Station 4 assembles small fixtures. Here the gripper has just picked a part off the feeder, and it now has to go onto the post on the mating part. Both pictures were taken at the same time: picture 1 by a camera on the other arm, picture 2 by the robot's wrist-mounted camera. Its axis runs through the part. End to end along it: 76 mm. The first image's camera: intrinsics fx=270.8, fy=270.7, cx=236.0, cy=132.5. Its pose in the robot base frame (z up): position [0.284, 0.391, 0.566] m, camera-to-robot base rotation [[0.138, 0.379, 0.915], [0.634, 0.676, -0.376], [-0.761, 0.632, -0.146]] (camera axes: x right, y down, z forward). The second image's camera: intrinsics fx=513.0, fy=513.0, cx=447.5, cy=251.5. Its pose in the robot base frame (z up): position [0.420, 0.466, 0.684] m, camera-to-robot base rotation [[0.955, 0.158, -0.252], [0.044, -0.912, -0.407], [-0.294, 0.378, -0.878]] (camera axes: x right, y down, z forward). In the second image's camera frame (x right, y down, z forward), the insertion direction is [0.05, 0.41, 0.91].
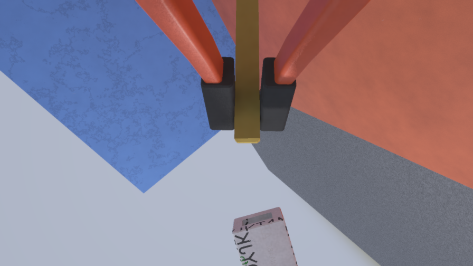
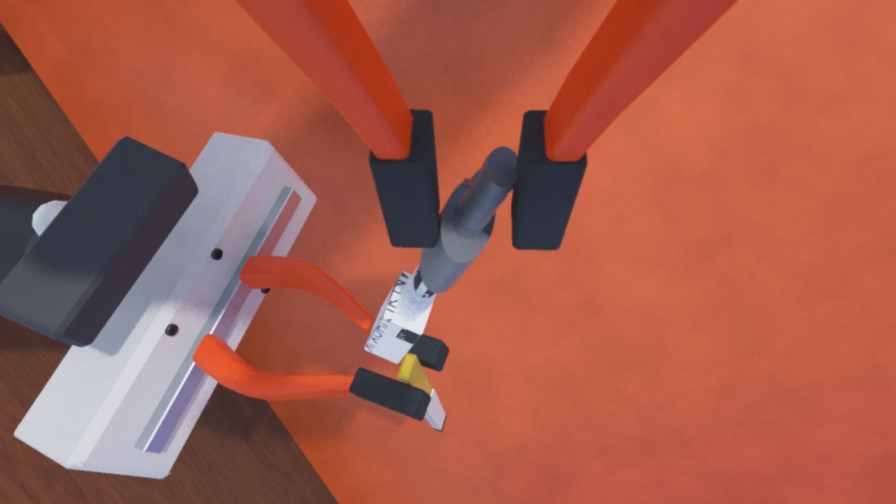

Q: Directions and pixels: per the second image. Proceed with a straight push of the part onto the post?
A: No. Tilt the part's tail end 24 deg left and 9 deg down in the image, pivoting on its leading end. Shift the part 2 mm right and 4 mm down in the image. Then push it straight on.
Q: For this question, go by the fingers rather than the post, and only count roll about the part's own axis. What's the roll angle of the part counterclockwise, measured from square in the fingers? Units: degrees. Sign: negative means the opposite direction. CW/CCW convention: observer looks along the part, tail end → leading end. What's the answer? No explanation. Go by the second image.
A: -14
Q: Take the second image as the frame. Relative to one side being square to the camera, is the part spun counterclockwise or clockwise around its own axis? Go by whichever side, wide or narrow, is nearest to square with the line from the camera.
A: Counterclockwise
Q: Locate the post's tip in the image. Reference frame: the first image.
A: (247, 142)
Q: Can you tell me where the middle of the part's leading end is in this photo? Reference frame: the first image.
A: (257, 218)
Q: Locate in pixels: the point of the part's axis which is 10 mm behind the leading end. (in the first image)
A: (266, 249)
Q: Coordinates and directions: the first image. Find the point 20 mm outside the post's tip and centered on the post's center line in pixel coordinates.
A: (247, 203)
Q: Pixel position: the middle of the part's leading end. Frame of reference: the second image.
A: (389, 334)
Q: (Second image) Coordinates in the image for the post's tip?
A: (406, 365)
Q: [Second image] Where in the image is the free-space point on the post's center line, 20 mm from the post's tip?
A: (397, 351)
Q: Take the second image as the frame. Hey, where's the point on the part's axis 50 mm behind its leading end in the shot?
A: (451, 244)
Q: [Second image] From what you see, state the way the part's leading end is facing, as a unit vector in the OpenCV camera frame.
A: [-0.36, 0.52, 0.78]
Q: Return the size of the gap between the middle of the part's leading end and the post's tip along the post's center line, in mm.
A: 25 mm
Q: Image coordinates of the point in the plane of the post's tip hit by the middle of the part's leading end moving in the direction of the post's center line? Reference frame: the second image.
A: (401, 353)
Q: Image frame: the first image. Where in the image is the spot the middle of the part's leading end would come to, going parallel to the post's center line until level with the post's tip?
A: (256, 140)
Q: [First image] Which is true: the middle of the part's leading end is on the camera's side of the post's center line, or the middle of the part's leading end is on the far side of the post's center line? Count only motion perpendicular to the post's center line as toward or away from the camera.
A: Camera's side
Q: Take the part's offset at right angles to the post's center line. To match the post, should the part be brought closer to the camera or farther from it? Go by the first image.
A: Farther
